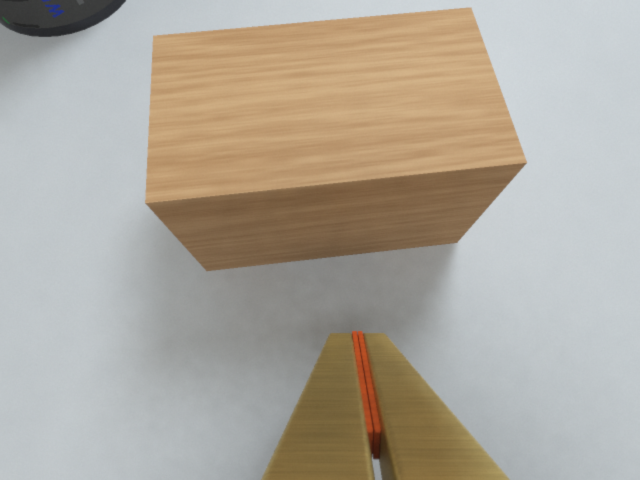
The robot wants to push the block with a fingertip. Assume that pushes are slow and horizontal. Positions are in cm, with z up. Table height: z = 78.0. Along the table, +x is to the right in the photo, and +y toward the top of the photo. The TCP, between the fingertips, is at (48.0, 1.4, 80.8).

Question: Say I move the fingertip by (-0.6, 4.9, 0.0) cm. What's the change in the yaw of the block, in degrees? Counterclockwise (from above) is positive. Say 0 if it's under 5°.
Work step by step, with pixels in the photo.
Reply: The push goes from (356, 341) to (334, 188).
In the photo, it goes mostly up.
The center of mass is at (325, 152).
The push's line passes through the center of mass.
Pushing up, through the center of mass, slides it with almost no turn.
Answer: 0
